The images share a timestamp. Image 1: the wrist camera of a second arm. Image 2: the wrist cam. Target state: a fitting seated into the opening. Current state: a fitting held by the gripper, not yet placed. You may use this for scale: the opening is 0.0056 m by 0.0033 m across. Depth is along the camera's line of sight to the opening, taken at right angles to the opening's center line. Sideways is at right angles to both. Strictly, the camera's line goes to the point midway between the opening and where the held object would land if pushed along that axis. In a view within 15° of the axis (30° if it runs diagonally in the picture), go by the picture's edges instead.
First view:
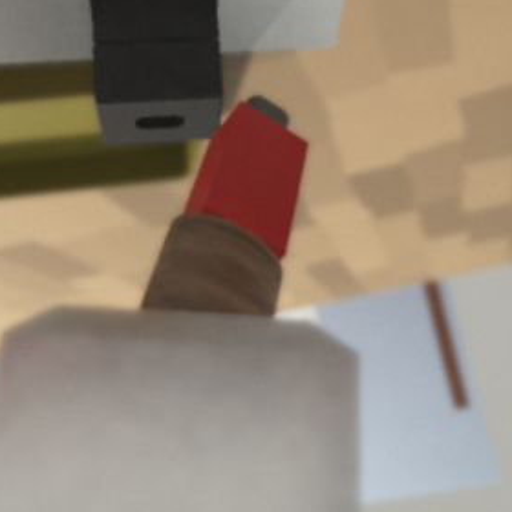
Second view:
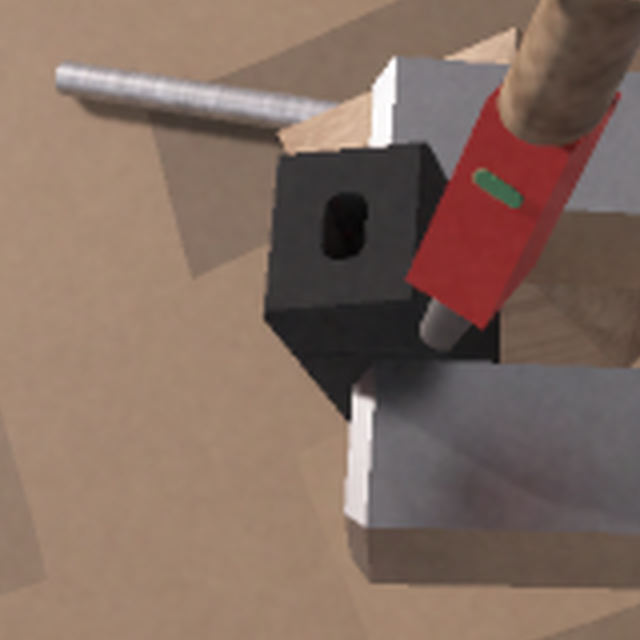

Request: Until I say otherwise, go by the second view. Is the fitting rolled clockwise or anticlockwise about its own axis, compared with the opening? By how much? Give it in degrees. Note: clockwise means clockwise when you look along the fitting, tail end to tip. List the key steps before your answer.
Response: Across its tip, its midline runs from (430, 319) to (459, 337)
Matched to the opening, that would run from (428, 324) to (461, 332)
So it's rolled about 27° clockwise
Final answer: Clockwise, 27°
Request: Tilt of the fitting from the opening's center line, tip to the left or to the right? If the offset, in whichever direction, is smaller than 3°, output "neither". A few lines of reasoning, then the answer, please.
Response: Tip at (445, 328)
30 mm back along its center line: (598, 9)
If it were straight, that would be at (297, 93)
The difference has a component of 305.3 px to the right
At about 17.33 px/mm, that's 305.3 / 17.33 = 17.6 mm
Its tail end leans asin(17.6 / 30) = 36° that way, so its tip points to the left
Final answer: Left
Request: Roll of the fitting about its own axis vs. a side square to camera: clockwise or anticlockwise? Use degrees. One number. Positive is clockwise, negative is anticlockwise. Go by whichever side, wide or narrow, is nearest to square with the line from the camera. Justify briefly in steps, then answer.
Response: Across its tip, its midline runs from (430, 319) to (459, 337)
Square to the camera, that would run from (429, 321) to (460, 335)
So it's rolled about 10° clockwise
Final answer: 10
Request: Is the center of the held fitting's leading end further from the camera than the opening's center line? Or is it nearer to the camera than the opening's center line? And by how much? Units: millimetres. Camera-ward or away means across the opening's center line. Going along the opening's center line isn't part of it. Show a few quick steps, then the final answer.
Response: The second view: tip at (445, 328), opening at (344, 225)
The first view: tip at (267, 110), opening at (160, 122)
Let g be the gap along the axis, d the offset away from the second view's camera, and s the offset to the right in the second view
s ≈ 2.0 mm
In the second view it looks -9.6 mm out along the axis: 0.57 g + 0.82 d - 0.01 s = -9.6
In the first view it looks -0.7 mm out along the axis: 0.91 g + 0.22 d - 0.36 s = -0.7
Solving: g = 3.4 mm, d = -14.1 mm
Final answer: Nearer, 14.1 mm
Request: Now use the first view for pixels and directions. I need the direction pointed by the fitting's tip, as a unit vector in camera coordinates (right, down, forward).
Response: [0.24, -0.61, 0.75]
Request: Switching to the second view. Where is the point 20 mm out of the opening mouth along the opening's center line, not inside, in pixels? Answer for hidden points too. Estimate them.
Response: (245, 76)
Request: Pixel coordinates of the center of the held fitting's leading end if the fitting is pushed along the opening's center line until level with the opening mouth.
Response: (458, 349)
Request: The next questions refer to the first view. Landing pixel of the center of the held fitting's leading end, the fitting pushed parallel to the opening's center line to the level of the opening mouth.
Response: (264, 80)
